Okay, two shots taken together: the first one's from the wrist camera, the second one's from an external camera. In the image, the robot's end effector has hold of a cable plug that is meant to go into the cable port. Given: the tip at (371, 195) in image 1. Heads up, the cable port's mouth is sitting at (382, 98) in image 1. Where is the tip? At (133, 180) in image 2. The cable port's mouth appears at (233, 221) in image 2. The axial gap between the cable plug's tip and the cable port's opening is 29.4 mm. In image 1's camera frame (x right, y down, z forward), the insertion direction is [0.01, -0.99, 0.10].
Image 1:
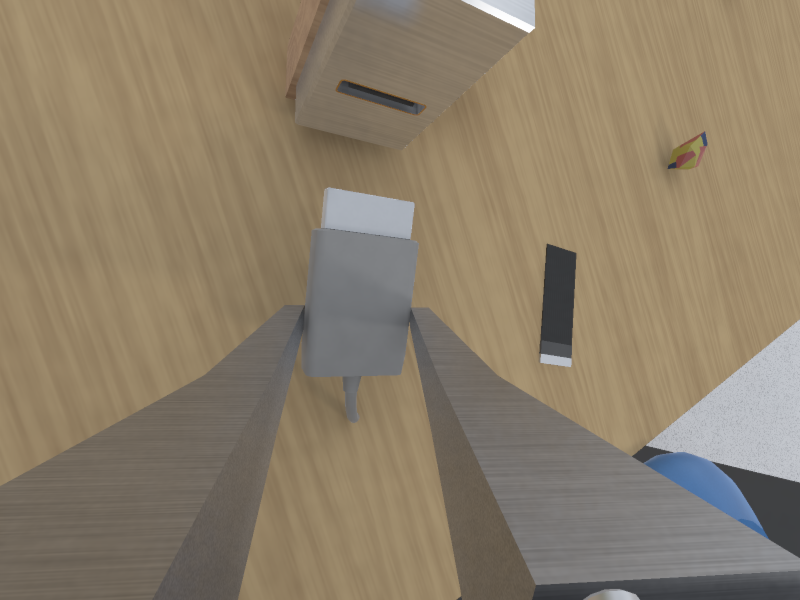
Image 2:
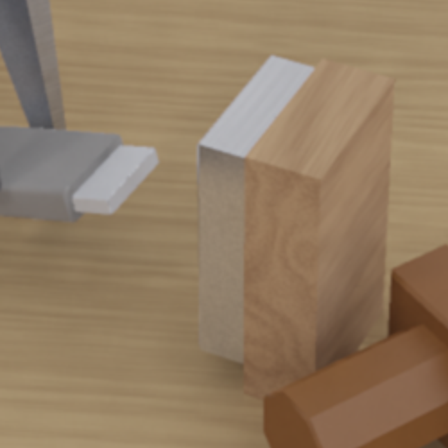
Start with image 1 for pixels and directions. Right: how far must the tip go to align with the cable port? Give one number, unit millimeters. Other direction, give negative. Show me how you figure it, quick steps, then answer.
Tip at (371, 195), cable port at (382, 98)
Gap along the axis ≈ 29.4 mm
Pushed straight in, it lands at (372, 95)
Its miss has a component of 9.7 px left
Scale that way ≈ 3.53 px/mm
Offset = 9.7 / 3.53 = 2.7 mm
Answer: 2.7

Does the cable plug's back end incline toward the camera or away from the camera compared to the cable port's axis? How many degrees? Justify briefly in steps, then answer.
If it were straight, the cable plug would be seen about 70° from end-on
It's seen about 83° from end-on
Its back end leans 83 - 70 = 13° away from the camera, so its tip points toward the camera
Answer: away, 13°

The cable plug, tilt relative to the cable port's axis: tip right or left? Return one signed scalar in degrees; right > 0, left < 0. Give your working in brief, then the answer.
Tip at (371, 195)
30 mm back along its center line: (359, 303)
If it were straight, that would be at (368, 304)
The difference has a component of 10.0 px left
At about 3.65 px/mm, that's 10.0 / 3.65 = 2.7 mm
Its back end leans asin(2.7 / 30) = 5° that way, so its tip points right
Answer: 5

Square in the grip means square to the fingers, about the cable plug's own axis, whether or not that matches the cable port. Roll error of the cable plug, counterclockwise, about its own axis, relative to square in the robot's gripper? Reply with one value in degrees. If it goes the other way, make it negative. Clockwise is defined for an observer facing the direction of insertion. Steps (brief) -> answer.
Across its tip, its midline runs from (326, 188) to (412, 203)
Square in the fingers, that would run from (324, 189) to (415, 201)
So it's rolled about 18° clockwise
Answer: -18
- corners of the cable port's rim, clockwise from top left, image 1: (342, 79), (426, 106), (417, 115), (336, 90)
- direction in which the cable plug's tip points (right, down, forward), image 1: [0.12, -0.99, -0.12]
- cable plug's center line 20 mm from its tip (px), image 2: (66, 175)
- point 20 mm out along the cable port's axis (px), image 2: (161, 199)
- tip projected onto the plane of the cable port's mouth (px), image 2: (238, 213)

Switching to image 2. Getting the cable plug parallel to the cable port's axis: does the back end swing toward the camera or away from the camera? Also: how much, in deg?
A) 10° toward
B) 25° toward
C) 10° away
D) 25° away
A
